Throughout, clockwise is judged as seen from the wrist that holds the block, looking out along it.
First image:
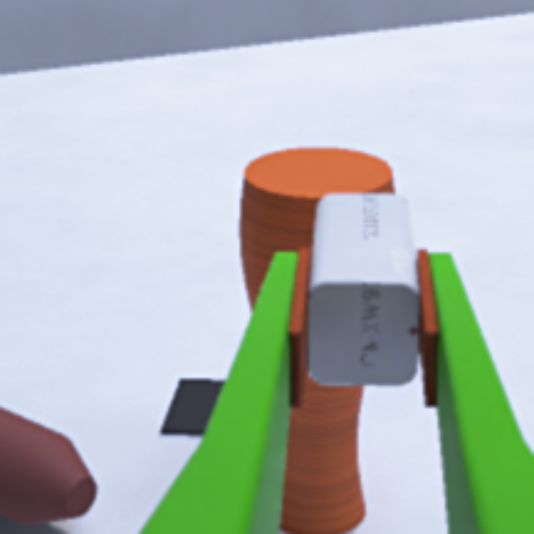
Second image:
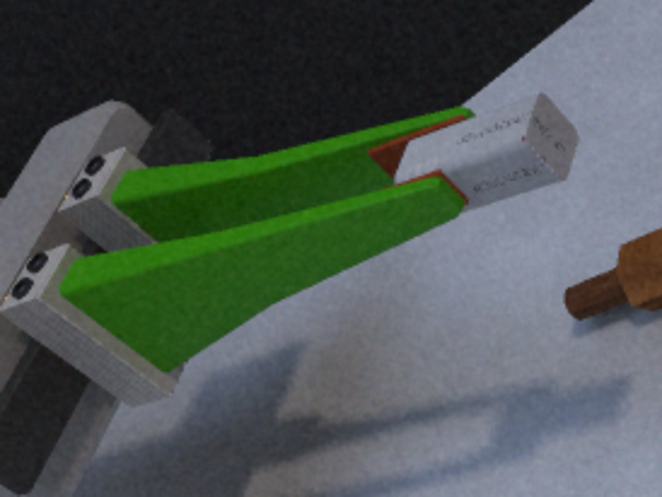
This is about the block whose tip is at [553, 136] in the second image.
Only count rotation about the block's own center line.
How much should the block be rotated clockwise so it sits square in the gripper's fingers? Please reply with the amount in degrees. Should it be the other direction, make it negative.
-1

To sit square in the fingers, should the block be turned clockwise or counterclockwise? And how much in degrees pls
1° counterclockwise
